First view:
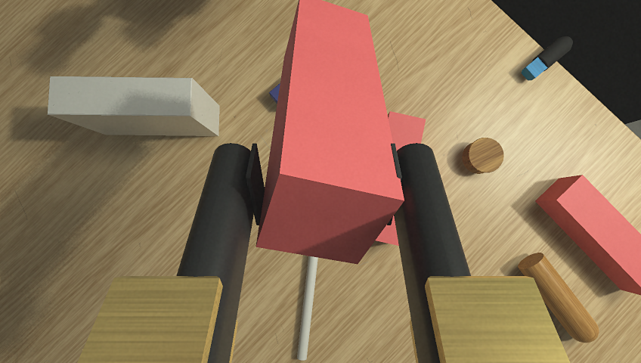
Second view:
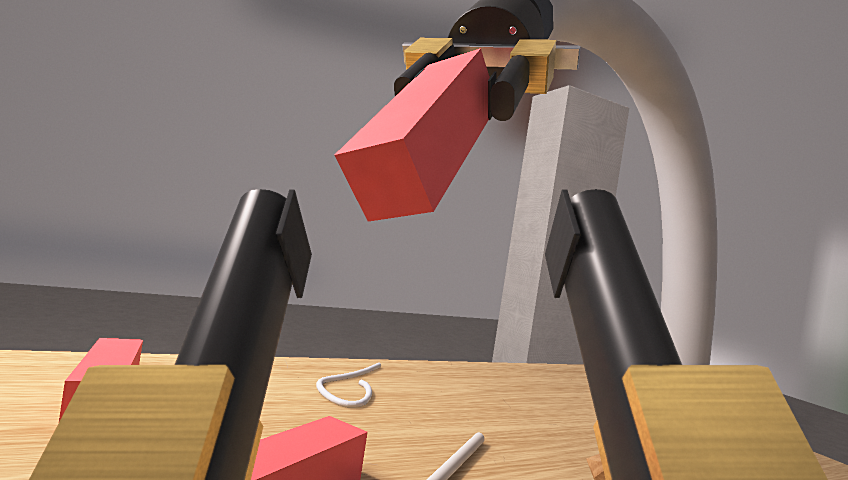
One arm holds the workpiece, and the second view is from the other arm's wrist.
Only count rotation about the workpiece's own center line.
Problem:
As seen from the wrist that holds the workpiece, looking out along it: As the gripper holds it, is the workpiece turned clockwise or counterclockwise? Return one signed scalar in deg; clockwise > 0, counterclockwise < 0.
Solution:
18

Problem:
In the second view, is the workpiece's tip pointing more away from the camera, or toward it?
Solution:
Toward

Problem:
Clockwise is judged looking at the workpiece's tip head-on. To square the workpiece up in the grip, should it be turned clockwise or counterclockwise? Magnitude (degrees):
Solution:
18° clockwise
